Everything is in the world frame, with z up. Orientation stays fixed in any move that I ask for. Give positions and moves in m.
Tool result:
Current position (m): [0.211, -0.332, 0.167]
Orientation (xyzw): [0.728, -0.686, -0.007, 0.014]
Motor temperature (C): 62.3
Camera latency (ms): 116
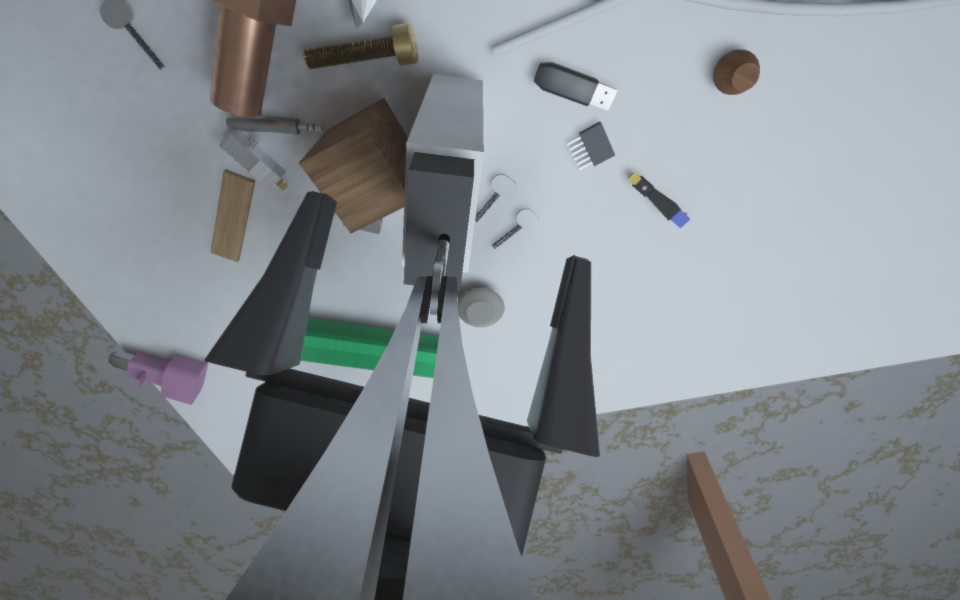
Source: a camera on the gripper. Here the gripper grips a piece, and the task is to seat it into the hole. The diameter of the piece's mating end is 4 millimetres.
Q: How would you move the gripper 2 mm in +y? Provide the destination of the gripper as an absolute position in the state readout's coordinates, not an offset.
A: [0.211, -0.330, 0.167]

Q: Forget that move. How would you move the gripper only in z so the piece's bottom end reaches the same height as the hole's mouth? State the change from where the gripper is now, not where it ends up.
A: [0.000, 0.000, -0.001]
